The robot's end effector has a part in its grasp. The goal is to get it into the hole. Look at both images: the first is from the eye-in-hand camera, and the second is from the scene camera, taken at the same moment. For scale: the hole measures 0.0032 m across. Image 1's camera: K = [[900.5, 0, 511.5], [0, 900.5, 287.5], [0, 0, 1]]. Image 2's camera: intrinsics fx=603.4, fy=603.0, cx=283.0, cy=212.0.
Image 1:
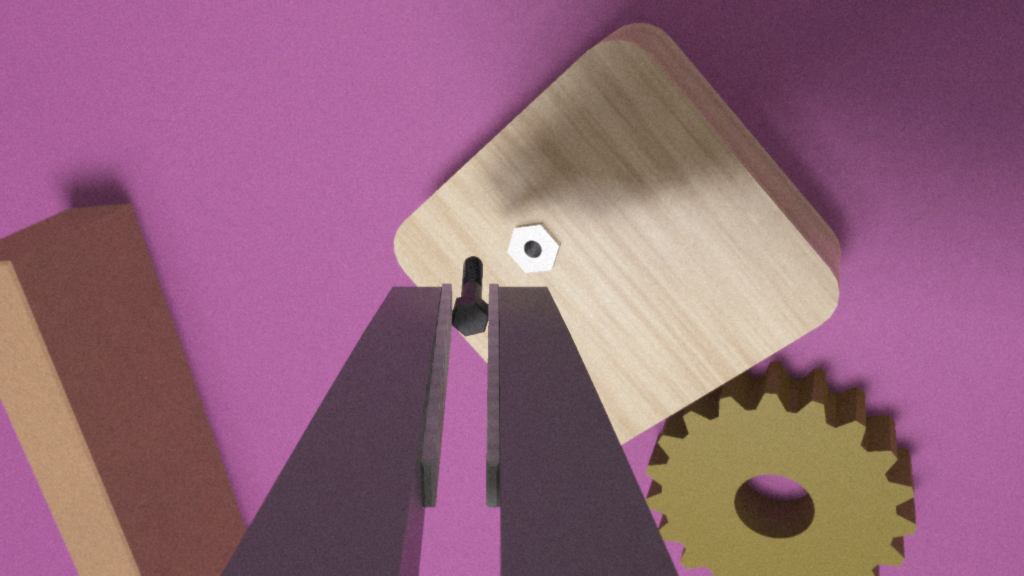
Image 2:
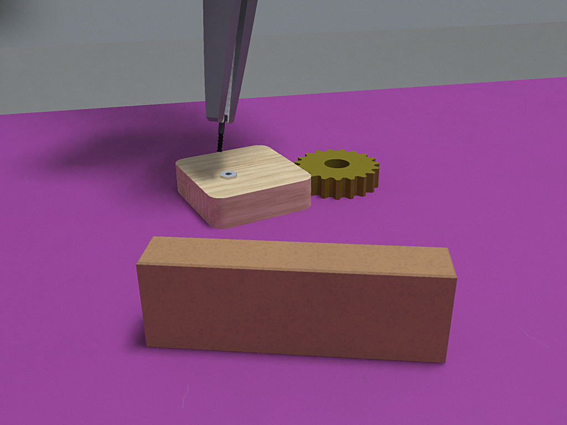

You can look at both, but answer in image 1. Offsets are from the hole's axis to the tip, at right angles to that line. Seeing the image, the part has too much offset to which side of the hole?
The left
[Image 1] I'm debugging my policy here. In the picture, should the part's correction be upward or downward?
Downward
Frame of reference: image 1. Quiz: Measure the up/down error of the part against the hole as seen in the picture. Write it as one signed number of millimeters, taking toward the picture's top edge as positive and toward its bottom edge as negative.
+2 mm
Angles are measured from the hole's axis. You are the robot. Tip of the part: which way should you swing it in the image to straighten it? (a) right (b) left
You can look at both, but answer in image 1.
a
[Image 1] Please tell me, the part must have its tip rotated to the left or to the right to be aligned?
To the right.
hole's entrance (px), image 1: (532, 249)
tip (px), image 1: (473, 264)
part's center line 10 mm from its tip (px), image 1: (471, 294)
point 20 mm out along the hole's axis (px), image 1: (488, 302)
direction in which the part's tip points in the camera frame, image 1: [-0.02, -0.44, 0.90]
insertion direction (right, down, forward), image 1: [0.33, -0.41, 0.85]
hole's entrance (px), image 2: (228, 173)
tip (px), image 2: (219, 151)
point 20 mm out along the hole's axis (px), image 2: (226, 134)
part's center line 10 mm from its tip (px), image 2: (221, 130)
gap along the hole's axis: 13 mm
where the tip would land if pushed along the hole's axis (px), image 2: (220, 177)
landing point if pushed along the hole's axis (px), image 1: (502, 233)
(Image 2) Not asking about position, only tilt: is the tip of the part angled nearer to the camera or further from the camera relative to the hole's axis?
nearer
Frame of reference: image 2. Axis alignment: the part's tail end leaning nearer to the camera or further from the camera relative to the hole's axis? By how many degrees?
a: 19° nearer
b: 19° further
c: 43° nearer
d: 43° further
b
